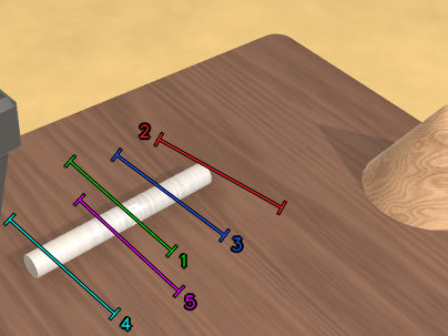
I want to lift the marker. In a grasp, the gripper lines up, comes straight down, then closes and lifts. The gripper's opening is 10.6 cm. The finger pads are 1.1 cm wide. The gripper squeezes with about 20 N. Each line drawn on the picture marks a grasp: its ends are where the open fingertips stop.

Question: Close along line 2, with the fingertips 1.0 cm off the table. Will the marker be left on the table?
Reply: Yes
